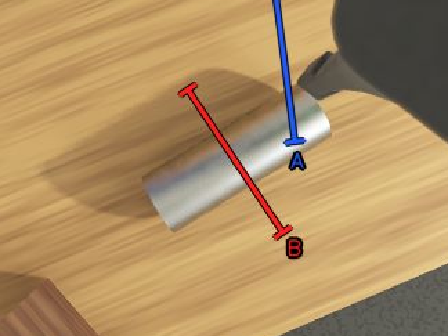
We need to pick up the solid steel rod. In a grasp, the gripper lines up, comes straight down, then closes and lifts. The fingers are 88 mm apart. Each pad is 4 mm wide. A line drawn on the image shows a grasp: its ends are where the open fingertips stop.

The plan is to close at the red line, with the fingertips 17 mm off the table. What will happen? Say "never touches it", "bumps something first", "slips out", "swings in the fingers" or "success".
success
